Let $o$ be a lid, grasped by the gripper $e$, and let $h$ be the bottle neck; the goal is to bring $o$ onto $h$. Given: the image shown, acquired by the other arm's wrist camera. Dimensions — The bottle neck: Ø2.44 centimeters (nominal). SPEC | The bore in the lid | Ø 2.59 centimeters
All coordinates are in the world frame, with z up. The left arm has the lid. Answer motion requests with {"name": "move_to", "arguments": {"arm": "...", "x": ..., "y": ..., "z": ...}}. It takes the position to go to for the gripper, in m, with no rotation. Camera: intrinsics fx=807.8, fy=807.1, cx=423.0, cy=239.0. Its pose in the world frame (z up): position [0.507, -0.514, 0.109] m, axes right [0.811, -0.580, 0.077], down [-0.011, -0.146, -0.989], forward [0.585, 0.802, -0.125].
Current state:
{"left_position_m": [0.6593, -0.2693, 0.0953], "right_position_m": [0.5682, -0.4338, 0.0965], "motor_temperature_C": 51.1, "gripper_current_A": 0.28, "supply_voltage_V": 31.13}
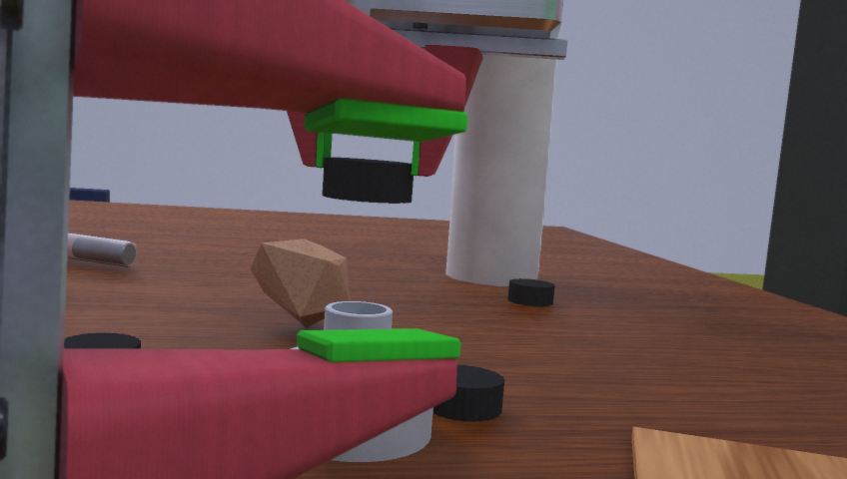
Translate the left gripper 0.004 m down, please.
{"name": "move_to", "arguments": {"arm": "left", "x": 0.6593, "y": -0.2693, "z": 0.0913}}
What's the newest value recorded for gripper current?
0.28 A
